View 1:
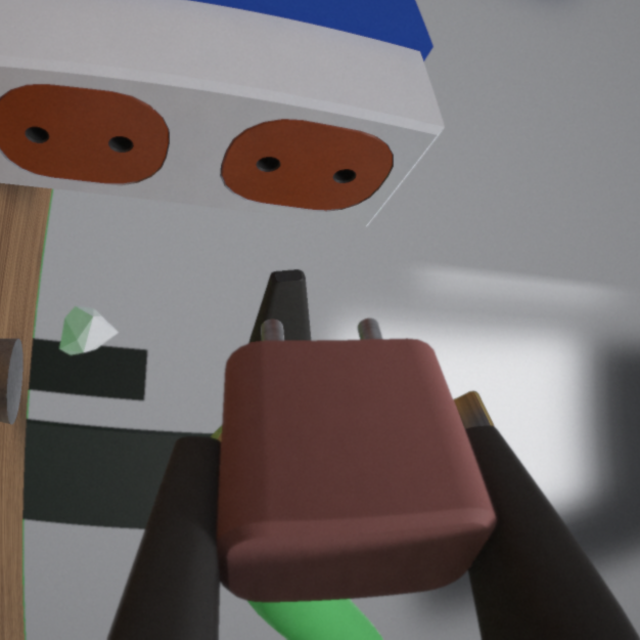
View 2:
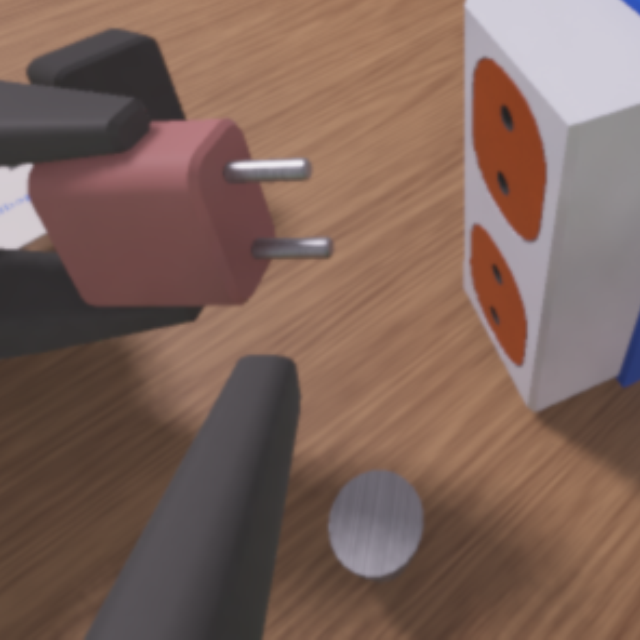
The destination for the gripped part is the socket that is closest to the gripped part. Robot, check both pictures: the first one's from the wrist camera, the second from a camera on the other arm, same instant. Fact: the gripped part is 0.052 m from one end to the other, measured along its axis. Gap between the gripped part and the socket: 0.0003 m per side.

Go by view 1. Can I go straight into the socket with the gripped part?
No. Swing the gripped part's tail end 3° left and 30° farther from the camera, pivoting on its leading end. Twist it 14° clockwise, as seen from its tail end. Shift the gripped part 1.4 mm farther from the camera. Then slide it straight in.
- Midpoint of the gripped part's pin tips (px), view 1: (320, 325)
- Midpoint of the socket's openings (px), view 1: (307, 170)
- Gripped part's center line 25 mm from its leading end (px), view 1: (335, 420)
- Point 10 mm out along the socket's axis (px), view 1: (310, 205)
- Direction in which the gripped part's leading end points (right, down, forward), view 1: [0.00, -0.50, 0.87]
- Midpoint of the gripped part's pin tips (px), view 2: (320, 209)
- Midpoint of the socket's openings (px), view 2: (504, 152)
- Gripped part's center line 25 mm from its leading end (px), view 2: (203, 213)
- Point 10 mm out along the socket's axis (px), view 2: (460, 166)
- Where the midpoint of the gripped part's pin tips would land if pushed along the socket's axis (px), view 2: (501, 151)
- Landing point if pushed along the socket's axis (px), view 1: (306, 166)
